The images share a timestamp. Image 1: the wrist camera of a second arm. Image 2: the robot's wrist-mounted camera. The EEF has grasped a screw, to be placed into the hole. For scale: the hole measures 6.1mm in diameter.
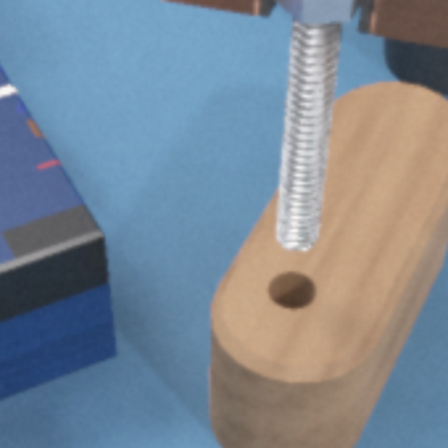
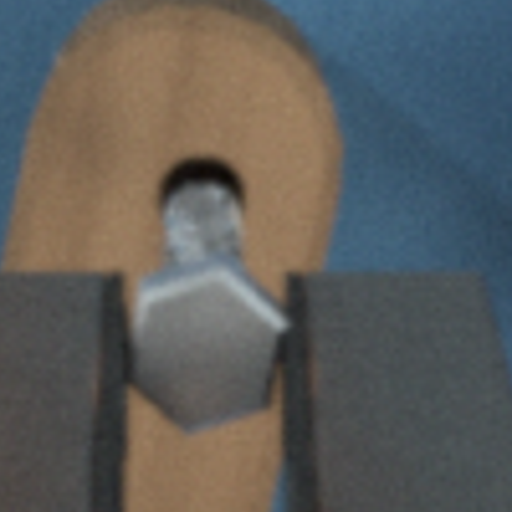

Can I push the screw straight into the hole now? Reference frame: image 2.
Yes. It's lined up and straight, so push it straight in.
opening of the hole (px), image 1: (292, 290)
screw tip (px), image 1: (297, 236)
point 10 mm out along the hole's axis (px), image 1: (298, 233)
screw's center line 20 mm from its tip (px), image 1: (310, 98)
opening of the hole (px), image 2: (201, 199)
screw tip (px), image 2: (201, 220)
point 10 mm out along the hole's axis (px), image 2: (201, 227)
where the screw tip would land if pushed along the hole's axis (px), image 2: (202, 193)
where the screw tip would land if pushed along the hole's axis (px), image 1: (291, 292)
